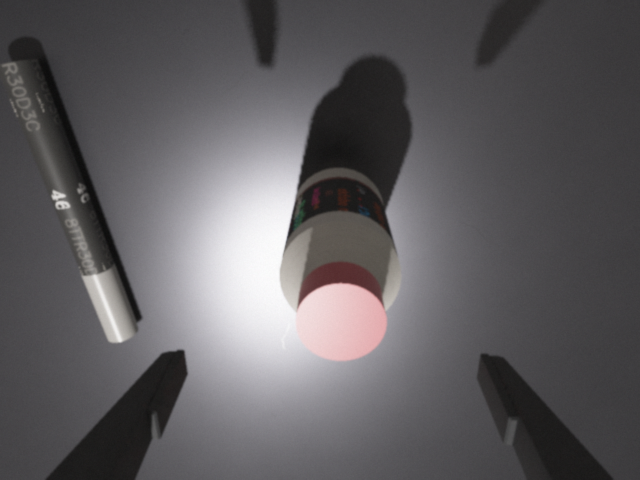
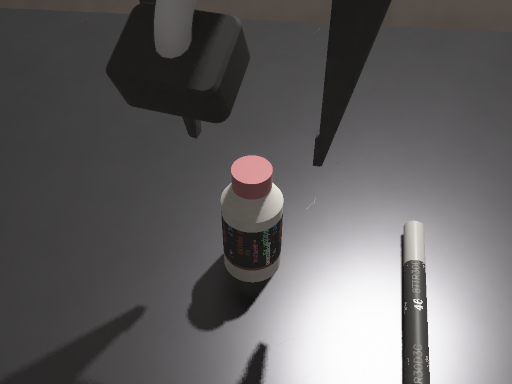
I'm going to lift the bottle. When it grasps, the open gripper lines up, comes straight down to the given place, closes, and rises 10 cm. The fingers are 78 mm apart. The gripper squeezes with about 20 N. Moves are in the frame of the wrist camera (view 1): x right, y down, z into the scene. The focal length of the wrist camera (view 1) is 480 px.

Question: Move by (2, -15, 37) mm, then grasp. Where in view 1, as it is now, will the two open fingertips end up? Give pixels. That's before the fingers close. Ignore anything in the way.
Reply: (221, 290) and (447, 292)

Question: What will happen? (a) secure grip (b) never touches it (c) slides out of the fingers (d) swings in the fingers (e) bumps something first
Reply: a
